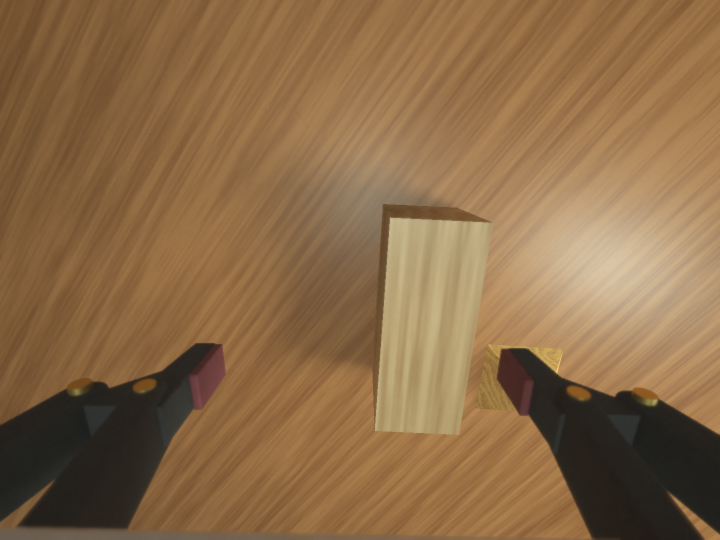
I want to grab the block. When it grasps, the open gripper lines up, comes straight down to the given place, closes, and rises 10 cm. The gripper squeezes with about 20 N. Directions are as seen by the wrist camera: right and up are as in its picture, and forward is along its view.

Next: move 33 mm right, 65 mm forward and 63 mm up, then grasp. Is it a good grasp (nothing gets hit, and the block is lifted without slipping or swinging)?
No.

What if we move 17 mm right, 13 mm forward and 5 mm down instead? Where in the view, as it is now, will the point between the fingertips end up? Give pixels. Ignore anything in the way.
[410, 366]

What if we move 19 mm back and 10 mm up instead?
[361, 342]

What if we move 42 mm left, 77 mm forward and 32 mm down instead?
[282, 382]

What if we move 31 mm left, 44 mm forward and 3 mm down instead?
[289, 340]

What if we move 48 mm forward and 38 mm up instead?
[360, 248]

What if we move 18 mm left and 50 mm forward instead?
[320, 331]

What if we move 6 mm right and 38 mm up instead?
[379, 238]

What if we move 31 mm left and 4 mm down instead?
[259, 373]
